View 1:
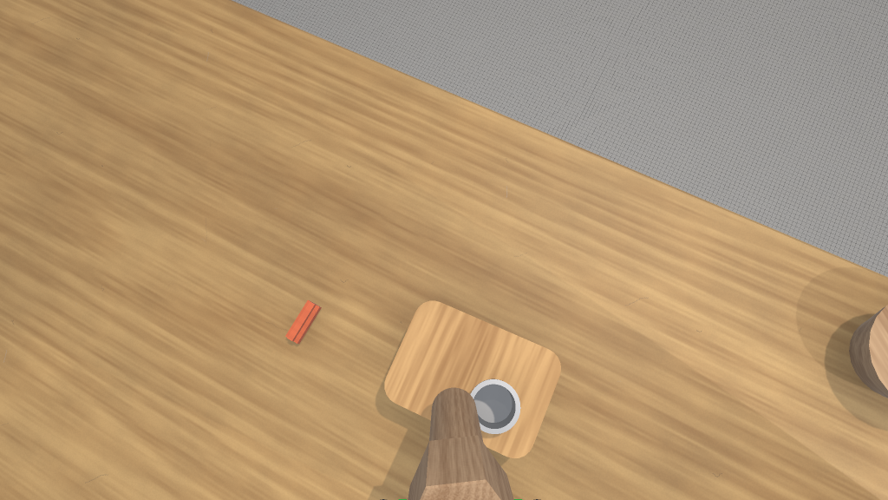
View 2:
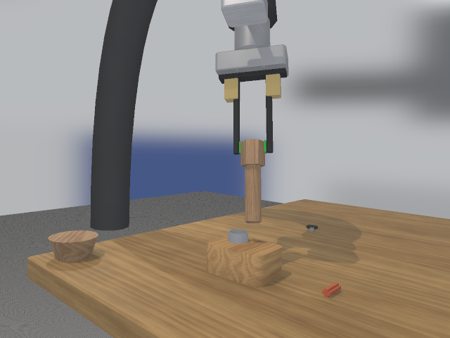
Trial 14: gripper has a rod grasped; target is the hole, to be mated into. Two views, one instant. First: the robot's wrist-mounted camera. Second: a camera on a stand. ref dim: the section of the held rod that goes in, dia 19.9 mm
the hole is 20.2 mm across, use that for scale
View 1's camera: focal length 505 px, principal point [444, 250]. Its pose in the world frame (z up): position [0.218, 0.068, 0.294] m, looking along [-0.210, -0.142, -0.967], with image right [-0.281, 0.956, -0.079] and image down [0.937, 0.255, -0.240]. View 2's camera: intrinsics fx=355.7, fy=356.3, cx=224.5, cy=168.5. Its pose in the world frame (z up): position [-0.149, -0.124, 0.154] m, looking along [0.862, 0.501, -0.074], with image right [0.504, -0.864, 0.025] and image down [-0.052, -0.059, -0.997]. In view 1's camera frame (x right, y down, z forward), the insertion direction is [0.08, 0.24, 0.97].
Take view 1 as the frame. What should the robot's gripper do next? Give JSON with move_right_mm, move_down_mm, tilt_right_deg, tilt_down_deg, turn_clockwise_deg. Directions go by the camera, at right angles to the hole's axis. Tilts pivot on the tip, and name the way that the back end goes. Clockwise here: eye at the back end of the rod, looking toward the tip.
{"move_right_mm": 18.2, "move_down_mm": -0.3, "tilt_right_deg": -4, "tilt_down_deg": -14, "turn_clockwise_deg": 0}
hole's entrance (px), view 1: [494, 406]
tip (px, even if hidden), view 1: [453, 408]
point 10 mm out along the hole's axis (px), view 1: [494, 407]
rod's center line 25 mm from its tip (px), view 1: [455, 428]
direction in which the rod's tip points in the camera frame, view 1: [0.00, 0.00, 1.00]
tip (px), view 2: [253, 223]
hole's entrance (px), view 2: [238, 231]
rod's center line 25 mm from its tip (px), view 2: [253, 202]
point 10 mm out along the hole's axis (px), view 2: [238, 223]
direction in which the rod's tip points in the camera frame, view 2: [-0.01, 0.98, -0.18]
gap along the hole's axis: 12.2 mm
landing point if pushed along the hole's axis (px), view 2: [252, 232]
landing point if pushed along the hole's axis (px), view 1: [455, 406]

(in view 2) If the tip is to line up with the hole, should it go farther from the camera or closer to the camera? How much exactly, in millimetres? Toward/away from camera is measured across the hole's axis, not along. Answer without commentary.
2.9 mm farther

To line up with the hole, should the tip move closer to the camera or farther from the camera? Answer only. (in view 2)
farther
